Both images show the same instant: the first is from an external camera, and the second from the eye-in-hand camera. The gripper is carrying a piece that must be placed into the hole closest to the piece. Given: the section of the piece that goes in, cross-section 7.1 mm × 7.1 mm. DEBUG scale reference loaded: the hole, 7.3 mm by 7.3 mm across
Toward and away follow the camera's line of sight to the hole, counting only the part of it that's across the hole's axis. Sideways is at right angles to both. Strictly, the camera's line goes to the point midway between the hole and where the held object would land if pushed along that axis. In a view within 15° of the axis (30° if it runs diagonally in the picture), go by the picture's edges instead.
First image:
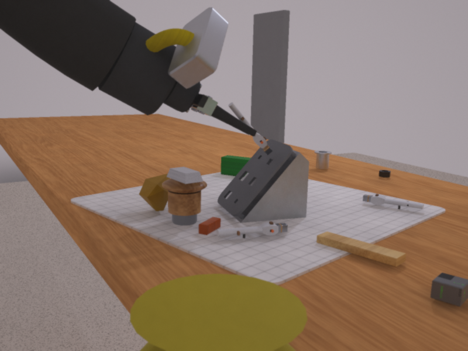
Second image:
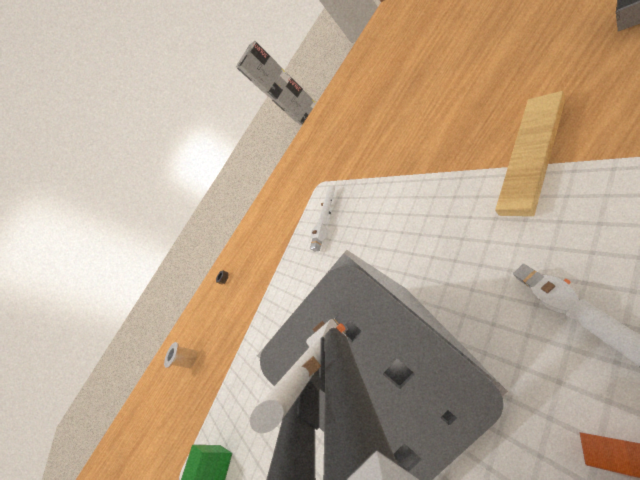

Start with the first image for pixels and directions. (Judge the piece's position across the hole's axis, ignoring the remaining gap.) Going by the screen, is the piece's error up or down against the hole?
The error is up on the screen.

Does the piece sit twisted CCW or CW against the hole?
It sits twisted 8° CW.

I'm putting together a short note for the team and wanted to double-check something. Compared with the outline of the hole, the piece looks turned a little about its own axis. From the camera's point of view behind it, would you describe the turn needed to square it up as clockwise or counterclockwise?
Counterclockwise

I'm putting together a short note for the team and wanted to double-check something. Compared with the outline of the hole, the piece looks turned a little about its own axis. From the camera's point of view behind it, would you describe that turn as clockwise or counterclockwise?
Clockwise

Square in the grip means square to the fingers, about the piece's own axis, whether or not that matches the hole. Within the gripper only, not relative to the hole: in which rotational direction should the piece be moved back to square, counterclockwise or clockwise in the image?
Counterclockwise

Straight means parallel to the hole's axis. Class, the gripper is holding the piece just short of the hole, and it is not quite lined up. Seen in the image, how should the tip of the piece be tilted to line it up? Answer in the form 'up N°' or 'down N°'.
up 7°

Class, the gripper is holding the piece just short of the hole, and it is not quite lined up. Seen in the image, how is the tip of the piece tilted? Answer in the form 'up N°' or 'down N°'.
down 7°

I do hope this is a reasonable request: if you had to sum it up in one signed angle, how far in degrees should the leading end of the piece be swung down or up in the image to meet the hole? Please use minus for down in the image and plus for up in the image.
+7°
